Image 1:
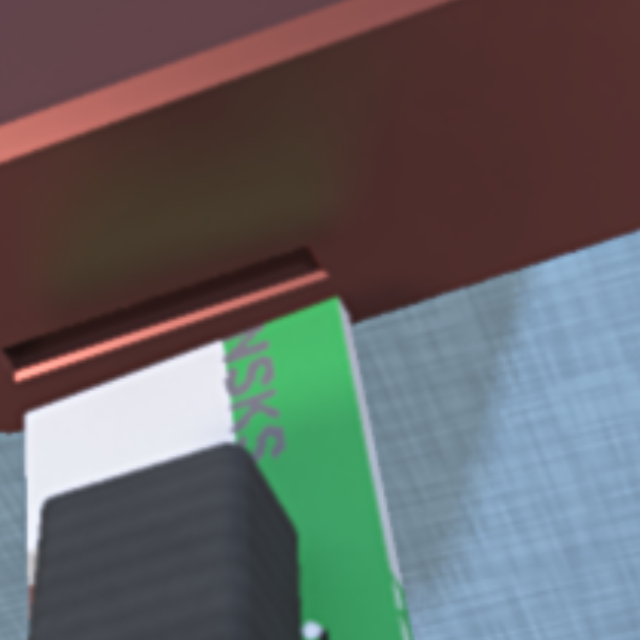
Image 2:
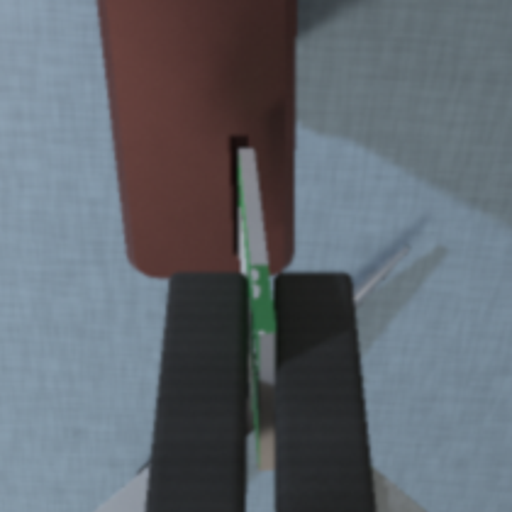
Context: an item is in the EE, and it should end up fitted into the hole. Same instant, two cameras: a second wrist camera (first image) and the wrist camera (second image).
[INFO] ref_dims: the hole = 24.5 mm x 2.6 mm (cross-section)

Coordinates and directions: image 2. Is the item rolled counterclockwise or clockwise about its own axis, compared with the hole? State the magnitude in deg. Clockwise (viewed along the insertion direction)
1° clockwise
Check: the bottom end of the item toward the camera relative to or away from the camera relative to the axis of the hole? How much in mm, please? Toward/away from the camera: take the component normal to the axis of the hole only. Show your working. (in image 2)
Image 2: leading end at [247, 212], hole at [241, 198]
Image 1: leading end at [185, 363], hole at [159, 314]
Let g be the gap along the axis, d the offset away from image 2's camera, and s the offset to the right in image 2
s ≈ 0.9 mm
In image 2 it looks 2.1 mm out along the axis: 0.71 g + 0.7 d = 2.1
In image 1 it looks 2.0 mm across the axis (right is positive): -0.91 d + 0.41 s = 2.0
Solving: g = 4.7 mm, d = -1.8 mm
Answer: 1.8 mm toward
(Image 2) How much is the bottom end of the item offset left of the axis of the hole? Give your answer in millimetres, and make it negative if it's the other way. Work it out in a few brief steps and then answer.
Leading end at [247, 212], hole at [241, 198]
Gap along the axis ≈ 4.6 mm
Pushed straight in, it lands at [247, 189]
Its miss has a component of 6.2 px right
Scale that way ≈ 6.56 px/mm
Offset = 6.2 / 6.56 = 0.9 mm
Answer: -0.9
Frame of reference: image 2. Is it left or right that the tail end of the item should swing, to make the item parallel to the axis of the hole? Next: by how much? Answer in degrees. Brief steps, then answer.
Leading end at [247, 212]
30 mm back along its center line: [265, 390]
If it were straight, that would be at [243, 401]
The difference has a component of 21.2 px right
At about 8.38 px/mm, that's 21.2 / 8.38 = 2.5 mm
Its tail end leans asin(2.5 / 30) = 5° that way, so its leading end points left
Answer: 5° left
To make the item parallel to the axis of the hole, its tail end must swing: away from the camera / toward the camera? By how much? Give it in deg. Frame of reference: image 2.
4° away
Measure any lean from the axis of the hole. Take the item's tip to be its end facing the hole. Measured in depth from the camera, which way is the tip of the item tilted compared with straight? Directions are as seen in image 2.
Away from the camera
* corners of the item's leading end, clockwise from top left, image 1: [25, 412], [337, 295], [347, 313], [38, 429]
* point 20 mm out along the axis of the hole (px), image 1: [151, 540]
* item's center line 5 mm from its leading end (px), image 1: [191, 420]
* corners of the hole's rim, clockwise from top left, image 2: [230, 137], [248, 137], [250, 253], [234, 254]
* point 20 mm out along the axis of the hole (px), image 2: [238, 308]
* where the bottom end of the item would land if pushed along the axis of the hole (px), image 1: [186, 316]
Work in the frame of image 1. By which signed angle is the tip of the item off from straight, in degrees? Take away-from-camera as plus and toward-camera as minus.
-3°
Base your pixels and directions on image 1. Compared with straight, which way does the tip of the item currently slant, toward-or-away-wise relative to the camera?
Toward the camera
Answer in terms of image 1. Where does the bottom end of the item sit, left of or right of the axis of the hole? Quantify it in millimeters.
2.0 mm right
